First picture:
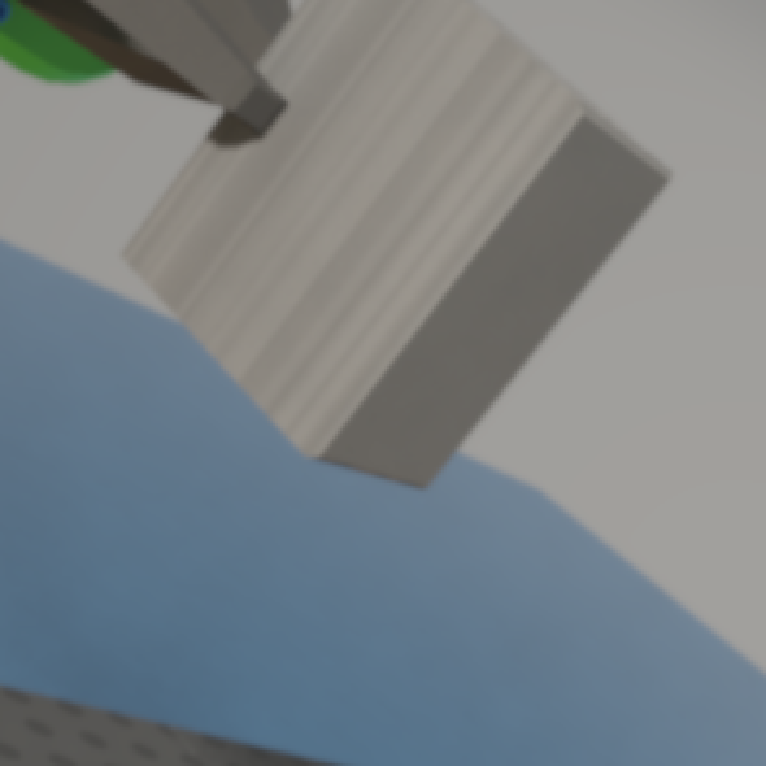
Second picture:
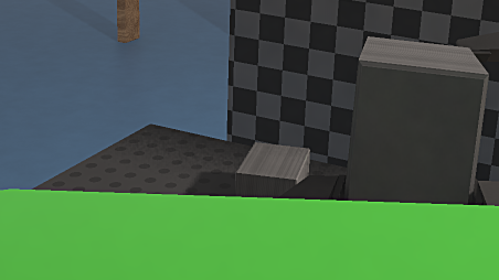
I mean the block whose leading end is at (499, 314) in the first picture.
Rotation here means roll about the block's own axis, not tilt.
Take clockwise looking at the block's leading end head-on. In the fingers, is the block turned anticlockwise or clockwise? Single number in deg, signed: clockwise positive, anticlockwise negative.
-5
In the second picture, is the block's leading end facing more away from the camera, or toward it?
away
